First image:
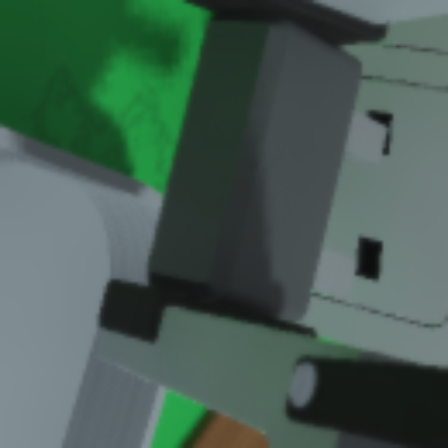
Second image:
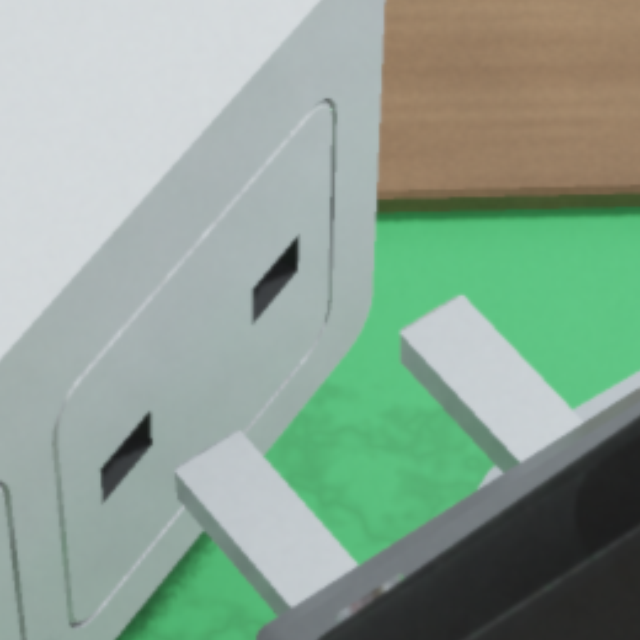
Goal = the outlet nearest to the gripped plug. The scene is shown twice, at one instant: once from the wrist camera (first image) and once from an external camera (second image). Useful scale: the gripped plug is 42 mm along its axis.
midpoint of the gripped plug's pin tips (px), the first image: [359, 211]
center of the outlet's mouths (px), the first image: [373, 196]
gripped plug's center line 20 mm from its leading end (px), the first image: [292, 183]
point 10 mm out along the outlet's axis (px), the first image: [340, 204]
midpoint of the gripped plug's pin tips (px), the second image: [317, 391]
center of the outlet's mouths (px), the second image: [202, 366]
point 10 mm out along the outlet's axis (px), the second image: [305, 419]
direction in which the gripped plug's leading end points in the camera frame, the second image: [-0.58, -0.67, 0.46]
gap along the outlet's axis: 0.0110 m
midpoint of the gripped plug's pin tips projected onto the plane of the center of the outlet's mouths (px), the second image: [202, 332]
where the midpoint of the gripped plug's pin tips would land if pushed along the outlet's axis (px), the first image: [395, 201]

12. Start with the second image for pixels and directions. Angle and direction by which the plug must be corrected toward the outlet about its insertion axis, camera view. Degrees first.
3° clockwise

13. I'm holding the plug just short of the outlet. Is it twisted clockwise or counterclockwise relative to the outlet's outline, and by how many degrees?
Counterclockwise, 3 degrees.

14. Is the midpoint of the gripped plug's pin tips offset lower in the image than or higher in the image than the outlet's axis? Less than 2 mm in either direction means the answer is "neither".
higher

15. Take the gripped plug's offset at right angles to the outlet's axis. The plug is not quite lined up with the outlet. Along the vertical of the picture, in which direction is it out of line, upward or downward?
Upward

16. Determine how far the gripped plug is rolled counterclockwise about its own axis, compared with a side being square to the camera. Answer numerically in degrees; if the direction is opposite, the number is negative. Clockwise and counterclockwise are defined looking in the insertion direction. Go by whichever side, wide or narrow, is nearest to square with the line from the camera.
-22

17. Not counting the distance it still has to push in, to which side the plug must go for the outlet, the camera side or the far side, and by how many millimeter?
To the far side, 3.5 mm.

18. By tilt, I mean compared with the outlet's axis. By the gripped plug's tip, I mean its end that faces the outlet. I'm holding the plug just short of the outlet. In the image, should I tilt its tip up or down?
Down

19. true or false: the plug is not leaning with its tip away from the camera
false

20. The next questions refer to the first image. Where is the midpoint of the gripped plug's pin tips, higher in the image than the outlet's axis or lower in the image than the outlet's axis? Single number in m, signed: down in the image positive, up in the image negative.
0.0019
